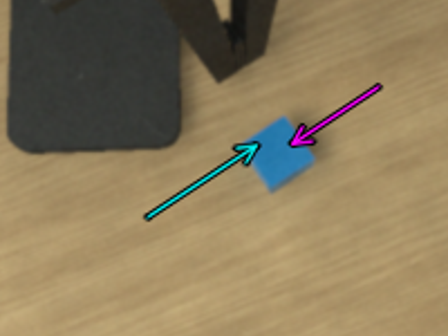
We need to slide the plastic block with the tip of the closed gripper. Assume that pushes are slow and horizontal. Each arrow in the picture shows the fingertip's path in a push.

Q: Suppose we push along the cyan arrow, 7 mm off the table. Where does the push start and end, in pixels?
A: From (147, 217) to (256, 145)

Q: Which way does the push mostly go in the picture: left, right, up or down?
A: right

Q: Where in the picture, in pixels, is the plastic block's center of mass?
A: (277, 155)

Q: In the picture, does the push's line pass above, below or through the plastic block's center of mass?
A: Above it

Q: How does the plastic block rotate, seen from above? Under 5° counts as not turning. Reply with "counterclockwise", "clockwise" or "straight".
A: clockwise
